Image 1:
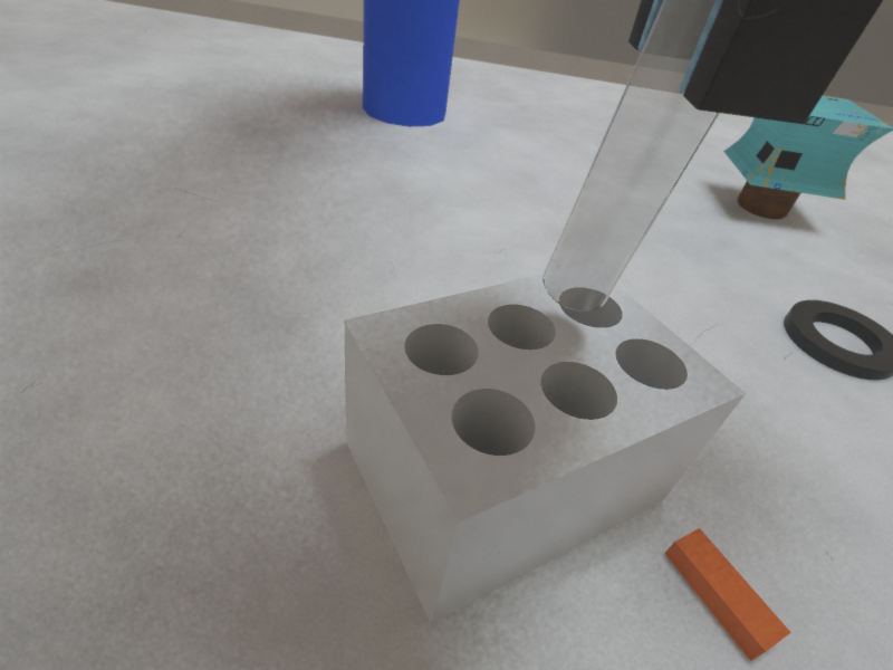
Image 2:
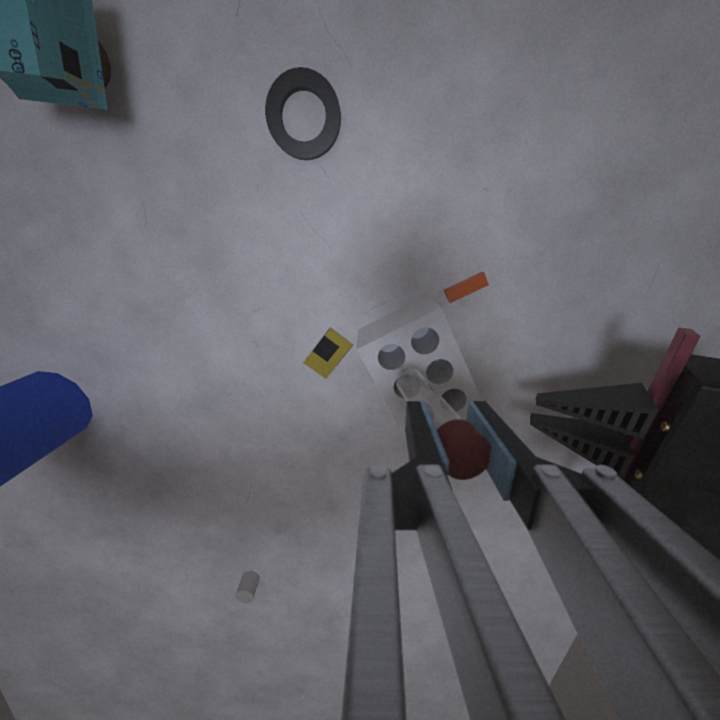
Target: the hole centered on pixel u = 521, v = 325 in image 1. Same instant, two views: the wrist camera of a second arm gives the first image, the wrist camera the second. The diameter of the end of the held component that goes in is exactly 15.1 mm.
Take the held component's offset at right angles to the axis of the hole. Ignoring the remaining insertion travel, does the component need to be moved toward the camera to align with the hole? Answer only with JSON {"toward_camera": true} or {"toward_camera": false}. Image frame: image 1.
{"toward_camera": true}

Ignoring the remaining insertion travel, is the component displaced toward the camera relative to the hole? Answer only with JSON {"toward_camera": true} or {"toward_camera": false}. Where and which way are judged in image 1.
{"toward_camera": false}

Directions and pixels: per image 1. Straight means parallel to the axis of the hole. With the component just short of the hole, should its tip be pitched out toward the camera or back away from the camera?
Out toward the camera

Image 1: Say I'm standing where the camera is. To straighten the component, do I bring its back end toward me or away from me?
Away

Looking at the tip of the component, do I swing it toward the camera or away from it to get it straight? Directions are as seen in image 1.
Toward

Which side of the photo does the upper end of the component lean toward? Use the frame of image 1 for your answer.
The right.

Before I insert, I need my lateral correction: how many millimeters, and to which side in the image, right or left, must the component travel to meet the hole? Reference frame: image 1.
8.6 mm, left
